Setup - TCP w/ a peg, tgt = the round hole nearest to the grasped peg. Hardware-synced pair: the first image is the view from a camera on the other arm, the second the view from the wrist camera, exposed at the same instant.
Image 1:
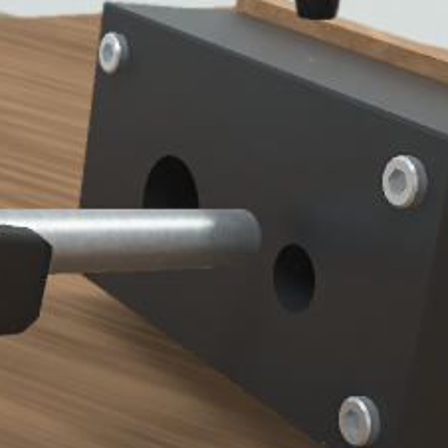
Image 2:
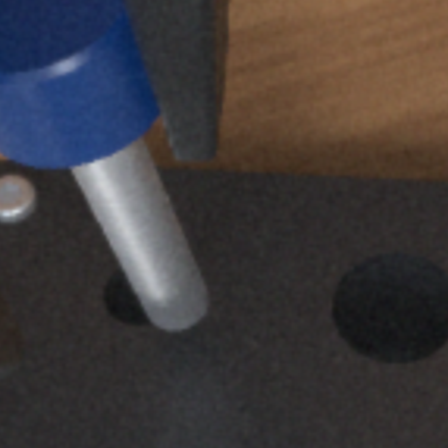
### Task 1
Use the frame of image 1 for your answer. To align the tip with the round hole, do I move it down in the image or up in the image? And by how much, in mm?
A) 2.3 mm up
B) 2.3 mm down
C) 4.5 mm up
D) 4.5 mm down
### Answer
D
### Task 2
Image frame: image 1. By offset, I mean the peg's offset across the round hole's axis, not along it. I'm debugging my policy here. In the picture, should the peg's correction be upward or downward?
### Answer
Downward
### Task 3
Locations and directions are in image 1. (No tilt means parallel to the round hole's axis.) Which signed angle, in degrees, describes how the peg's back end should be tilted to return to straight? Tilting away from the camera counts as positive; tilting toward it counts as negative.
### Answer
+5°
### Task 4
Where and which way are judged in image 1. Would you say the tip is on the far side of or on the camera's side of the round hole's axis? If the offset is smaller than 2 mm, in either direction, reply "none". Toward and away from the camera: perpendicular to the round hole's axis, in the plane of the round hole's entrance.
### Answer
Far side
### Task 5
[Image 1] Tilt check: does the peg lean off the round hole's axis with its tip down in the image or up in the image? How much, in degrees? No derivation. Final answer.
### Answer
Down, 1°
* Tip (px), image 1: (244, 238)
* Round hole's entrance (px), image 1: (293, 278)
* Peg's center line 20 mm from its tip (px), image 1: (82, 241)
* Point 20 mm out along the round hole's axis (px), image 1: (127, 291)
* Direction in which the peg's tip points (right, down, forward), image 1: [0.71, -0.02, 0.71]
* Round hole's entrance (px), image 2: (140, 293)
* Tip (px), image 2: (178, 303)
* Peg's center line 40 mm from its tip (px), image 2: (46, 25)
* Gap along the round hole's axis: 3.7 mm
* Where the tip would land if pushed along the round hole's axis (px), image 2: (183, 323)
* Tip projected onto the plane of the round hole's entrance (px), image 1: (273, 236)
